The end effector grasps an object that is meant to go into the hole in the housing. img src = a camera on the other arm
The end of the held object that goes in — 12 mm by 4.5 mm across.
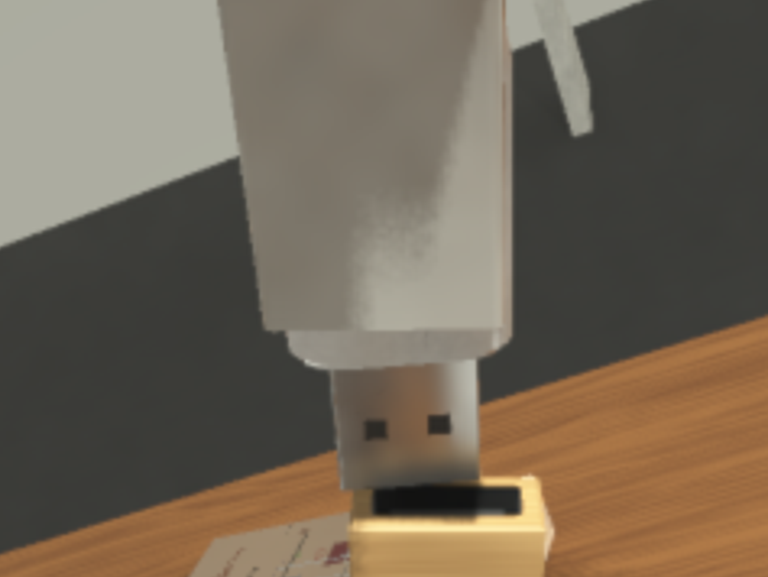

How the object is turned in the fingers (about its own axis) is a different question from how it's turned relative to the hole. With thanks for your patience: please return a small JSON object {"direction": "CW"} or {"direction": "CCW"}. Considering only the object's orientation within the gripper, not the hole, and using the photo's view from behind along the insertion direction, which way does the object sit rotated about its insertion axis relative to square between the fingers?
{"direction": "CCW"}

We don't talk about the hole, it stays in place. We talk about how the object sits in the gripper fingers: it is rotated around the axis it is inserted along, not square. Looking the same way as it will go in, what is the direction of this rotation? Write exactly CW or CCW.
CCW

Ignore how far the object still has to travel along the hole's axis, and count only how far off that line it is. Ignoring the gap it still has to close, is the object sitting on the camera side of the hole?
No

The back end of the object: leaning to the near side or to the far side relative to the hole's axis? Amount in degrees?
Near side, 1 degree

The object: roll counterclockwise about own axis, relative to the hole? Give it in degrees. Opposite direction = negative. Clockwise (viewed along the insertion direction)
6

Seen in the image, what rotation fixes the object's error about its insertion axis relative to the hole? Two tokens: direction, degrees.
clockwise 6

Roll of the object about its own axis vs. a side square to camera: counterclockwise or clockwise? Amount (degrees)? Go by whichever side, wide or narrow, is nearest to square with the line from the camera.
Counterclockwise, 3 degrees

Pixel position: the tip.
[408, 474]

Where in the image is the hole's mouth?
[446, 500]

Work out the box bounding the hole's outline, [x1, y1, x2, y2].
[369, 484, 524, 516]

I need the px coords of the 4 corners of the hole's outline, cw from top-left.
[372, 484], [521, 484], [524, 516], [369, 516]

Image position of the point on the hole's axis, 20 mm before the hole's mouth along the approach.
[446, 267]

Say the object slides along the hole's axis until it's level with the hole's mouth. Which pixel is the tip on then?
[409, 477]

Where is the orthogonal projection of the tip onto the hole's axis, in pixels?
[446, 496]

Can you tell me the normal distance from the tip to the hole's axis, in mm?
5.1 mm
